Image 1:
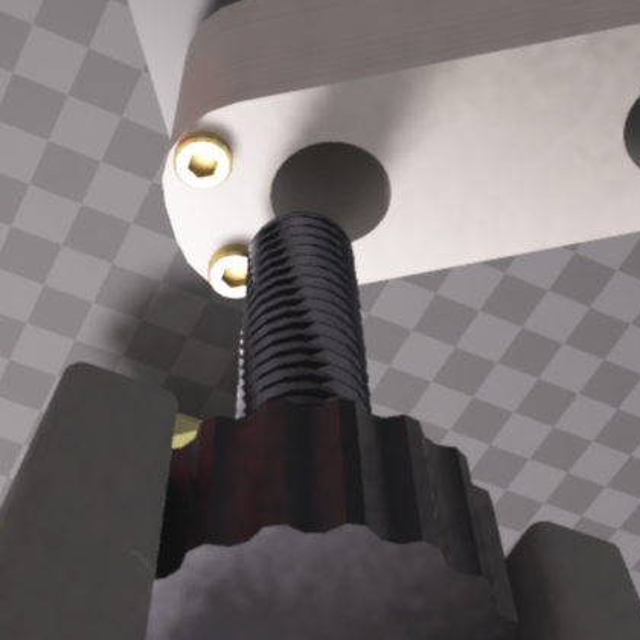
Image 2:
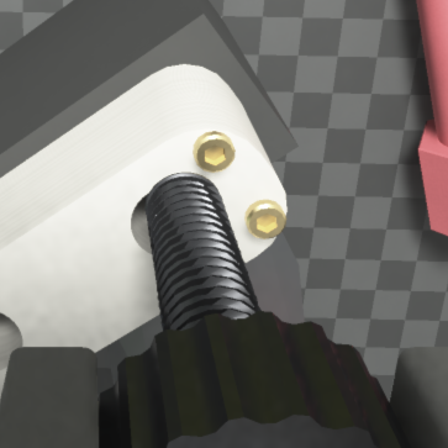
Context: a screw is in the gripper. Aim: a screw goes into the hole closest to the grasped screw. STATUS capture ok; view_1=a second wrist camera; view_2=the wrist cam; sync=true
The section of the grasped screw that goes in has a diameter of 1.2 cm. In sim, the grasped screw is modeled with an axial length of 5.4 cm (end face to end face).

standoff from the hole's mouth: 5 mm
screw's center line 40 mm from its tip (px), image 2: x=234, y=415
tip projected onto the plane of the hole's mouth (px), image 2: x=180, y=189
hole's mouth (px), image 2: x=172, y=223
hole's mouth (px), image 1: x=331, y=195
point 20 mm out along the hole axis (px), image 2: x=186, y=301
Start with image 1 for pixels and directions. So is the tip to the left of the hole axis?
yes
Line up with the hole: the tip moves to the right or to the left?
right
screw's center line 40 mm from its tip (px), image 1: x=307, y=532
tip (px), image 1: x=300, y=256
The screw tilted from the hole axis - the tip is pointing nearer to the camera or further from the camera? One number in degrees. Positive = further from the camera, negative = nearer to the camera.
2
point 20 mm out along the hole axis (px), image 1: x=339, y=303
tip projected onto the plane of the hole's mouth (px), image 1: x=300, y=233
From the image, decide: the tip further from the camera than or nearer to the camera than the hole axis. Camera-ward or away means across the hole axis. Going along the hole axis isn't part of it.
further
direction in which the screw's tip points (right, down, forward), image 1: [-0.05, -0.44, 0.90]
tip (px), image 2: x=183, y=204
